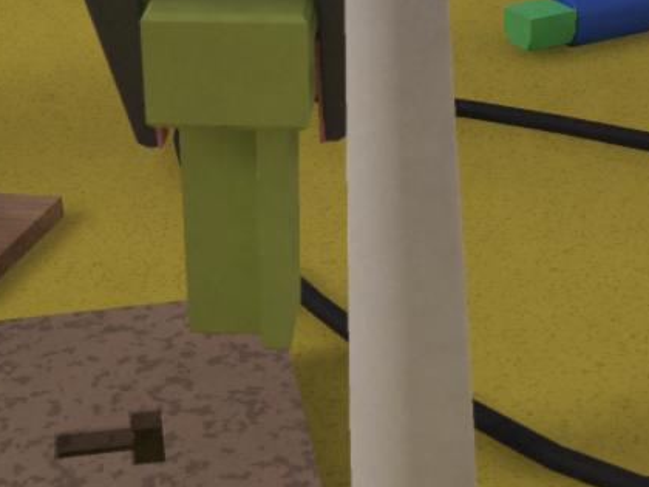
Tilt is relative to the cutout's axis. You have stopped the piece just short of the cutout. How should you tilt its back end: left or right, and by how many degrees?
Left, 3°

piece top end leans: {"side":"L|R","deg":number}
{"side":"R","deg":3}

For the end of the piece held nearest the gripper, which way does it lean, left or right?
right

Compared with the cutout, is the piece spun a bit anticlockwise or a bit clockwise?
clockwise

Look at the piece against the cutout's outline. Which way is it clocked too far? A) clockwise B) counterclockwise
A

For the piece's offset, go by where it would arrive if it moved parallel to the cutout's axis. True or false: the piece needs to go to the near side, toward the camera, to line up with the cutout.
True

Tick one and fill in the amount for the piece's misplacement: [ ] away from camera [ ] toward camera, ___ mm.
Away from camera, 9 mm

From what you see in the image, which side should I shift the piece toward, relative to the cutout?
The left
